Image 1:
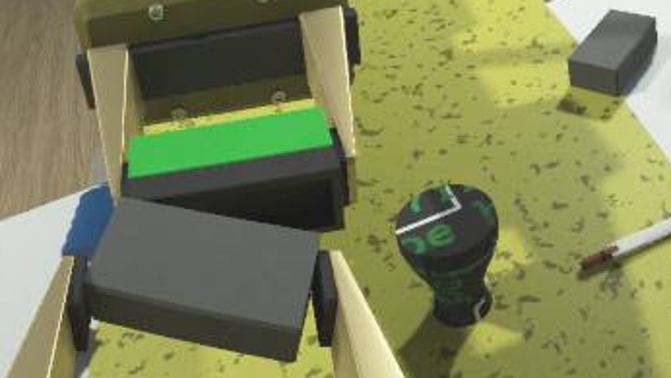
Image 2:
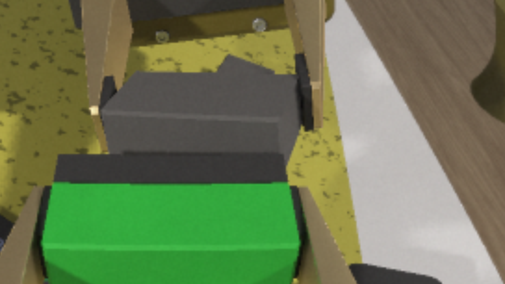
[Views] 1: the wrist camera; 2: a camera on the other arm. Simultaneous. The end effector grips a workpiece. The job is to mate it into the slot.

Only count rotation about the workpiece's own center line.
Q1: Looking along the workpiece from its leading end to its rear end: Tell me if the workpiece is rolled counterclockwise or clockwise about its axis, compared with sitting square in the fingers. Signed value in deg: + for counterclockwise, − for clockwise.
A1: -2
